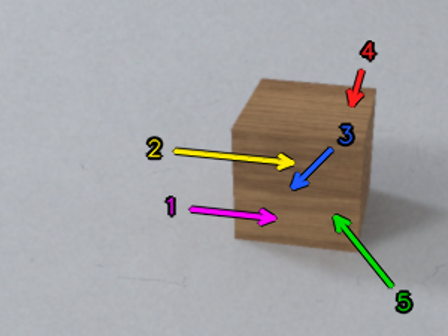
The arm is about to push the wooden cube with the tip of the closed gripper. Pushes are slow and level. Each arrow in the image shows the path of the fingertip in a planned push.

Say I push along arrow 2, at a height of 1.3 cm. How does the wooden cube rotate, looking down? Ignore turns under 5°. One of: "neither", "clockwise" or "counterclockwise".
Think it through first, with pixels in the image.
The push goes from (175, 151) to (291, 162).
In the image, it goes mostly right.
The center of mass is at (307, 161). Projected to the push's height, it's at (306, 190).
The push's line passes above the center of mass.
Pushing right, above the center of mass, turns it clockwise.
Answer: clockwise
